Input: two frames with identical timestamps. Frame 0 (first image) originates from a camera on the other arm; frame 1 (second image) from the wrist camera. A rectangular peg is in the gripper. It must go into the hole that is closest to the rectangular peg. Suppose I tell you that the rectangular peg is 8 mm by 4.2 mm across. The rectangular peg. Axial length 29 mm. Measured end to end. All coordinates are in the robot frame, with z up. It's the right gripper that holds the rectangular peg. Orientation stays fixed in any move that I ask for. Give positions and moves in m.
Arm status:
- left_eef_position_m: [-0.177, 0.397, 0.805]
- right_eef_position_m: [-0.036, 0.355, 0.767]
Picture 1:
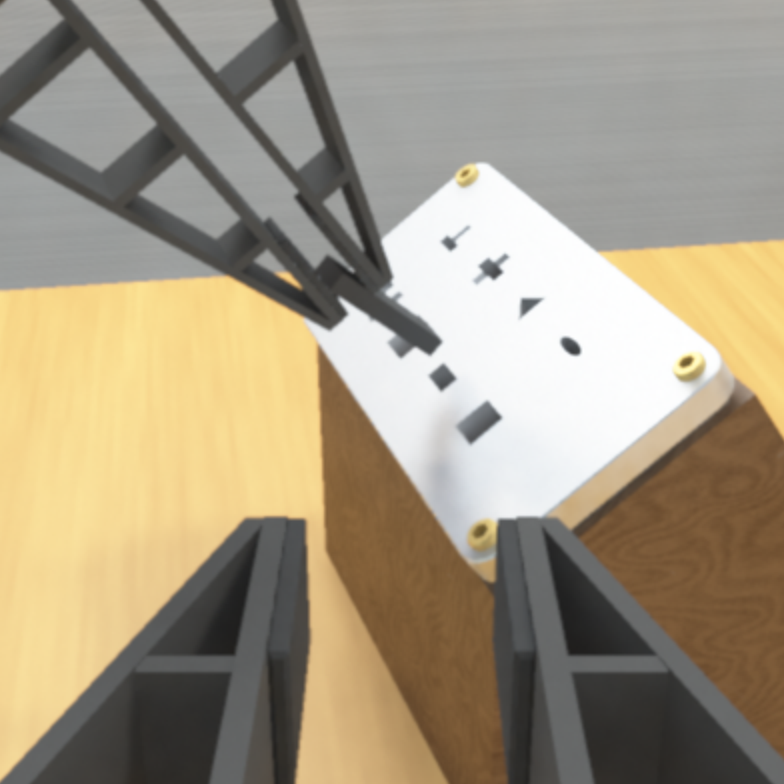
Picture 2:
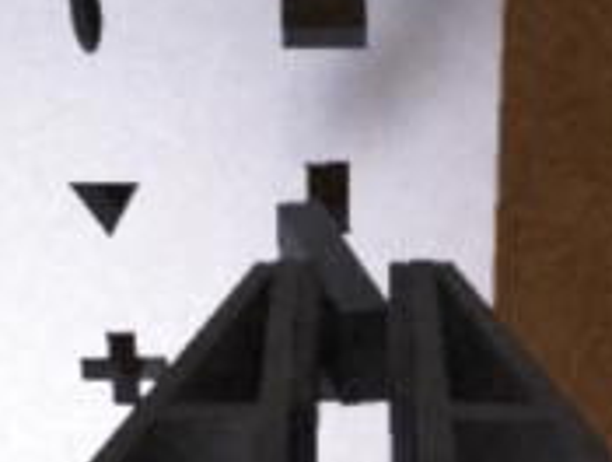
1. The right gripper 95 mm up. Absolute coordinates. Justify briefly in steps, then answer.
Now at [-0.036, 0.355, 0.767]
Move by [0.000, 0.000, 0.095]
x: -0.036 + 0.000 = -0.036
y: 0.355 + 0.000 = 0.355
z: 0.767 + 0.095 = 0.862
Answer: [-0.036, 0.355, 0.862]
